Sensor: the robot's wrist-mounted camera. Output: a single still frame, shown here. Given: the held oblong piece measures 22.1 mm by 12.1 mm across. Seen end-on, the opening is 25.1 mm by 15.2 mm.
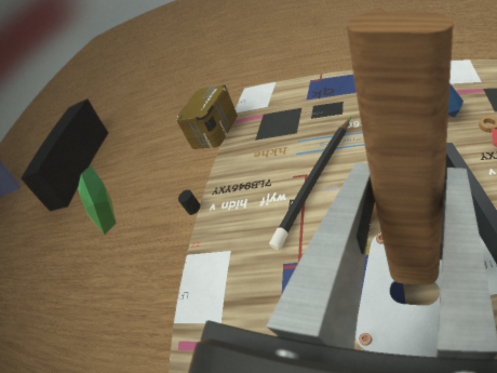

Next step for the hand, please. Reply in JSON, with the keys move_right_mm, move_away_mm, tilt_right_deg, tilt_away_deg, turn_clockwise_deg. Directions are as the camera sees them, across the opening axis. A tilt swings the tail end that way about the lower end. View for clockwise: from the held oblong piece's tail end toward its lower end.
{"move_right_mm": -0.6, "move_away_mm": -0.9, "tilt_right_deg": 0, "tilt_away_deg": 0, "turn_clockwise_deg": 0}
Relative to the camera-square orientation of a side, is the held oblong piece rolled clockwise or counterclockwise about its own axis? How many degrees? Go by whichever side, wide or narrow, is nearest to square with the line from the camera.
clockwise, 9°
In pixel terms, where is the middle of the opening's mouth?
(414, 290)
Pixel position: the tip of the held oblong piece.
(414, 272)
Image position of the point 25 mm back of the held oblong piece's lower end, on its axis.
(412, 243)
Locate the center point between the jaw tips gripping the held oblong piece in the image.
(411, 173)
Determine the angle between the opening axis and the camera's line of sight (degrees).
23°
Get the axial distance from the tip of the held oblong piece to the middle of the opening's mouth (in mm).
19.0 mm
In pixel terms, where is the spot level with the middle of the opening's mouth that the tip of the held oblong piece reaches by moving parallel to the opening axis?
(415, 288)
